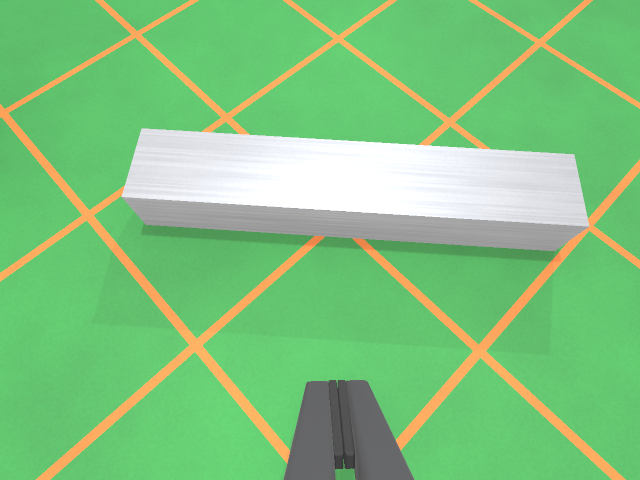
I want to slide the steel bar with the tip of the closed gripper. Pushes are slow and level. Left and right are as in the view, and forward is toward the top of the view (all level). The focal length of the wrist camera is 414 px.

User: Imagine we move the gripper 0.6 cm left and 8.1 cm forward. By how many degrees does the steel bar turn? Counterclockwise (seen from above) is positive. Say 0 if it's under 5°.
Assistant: -27
